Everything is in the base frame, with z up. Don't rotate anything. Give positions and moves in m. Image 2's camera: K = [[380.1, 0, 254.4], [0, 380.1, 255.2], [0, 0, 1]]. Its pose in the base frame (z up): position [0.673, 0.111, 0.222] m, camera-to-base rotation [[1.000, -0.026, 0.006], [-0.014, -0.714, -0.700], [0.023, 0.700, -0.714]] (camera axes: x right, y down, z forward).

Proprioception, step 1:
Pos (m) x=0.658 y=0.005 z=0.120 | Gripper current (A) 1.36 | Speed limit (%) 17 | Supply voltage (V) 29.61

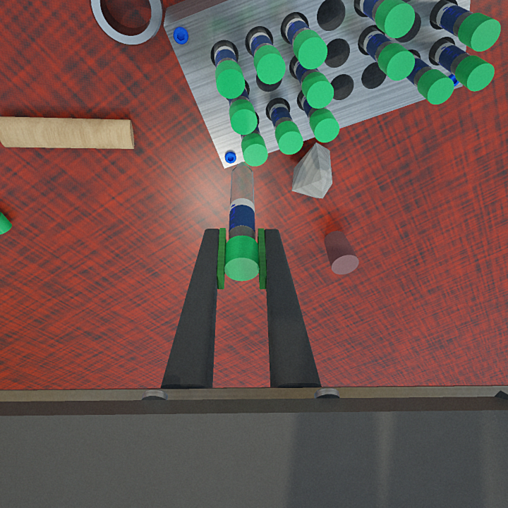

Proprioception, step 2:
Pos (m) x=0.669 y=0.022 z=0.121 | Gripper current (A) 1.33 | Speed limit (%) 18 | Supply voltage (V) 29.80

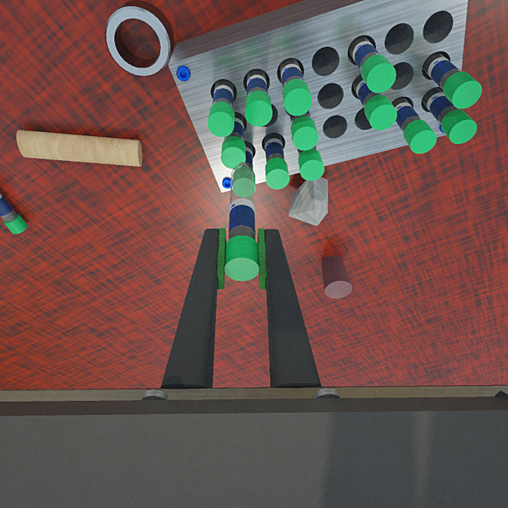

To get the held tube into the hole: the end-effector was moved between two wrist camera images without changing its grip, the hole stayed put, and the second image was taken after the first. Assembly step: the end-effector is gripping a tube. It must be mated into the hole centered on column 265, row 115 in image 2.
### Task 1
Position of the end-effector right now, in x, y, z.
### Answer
x=0.669 y=0.022 z=0.121

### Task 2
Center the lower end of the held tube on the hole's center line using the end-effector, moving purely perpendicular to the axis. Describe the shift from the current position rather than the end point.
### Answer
x=0.012 y=0.003 z=0.000

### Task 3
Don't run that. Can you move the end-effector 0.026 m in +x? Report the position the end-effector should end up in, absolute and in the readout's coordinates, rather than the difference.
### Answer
x=0.695 y=0.022 z=0.121

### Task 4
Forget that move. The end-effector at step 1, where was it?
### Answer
x=0.658 y=0.005 z=0.120
